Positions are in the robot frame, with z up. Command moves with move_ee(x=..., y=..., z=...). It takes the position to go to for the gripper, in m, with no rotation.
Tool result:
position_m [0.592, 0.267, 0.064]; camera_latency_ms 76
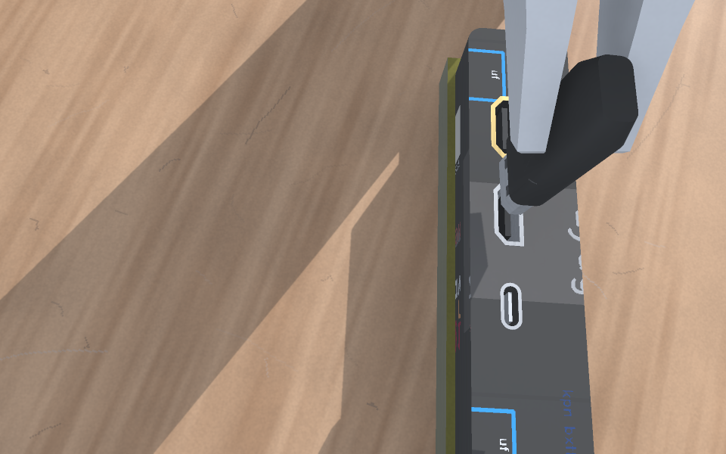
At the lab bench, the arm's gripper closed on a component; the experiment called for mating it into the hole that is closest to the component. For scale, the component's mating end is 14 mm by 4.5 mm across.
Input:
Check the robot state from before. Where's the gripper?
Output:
[0.592, 0.267, 0.064]
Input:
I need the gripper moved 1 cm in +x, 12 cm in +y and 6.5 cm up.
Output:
move_ee(x=0.602, y=0.387, z=0.129)
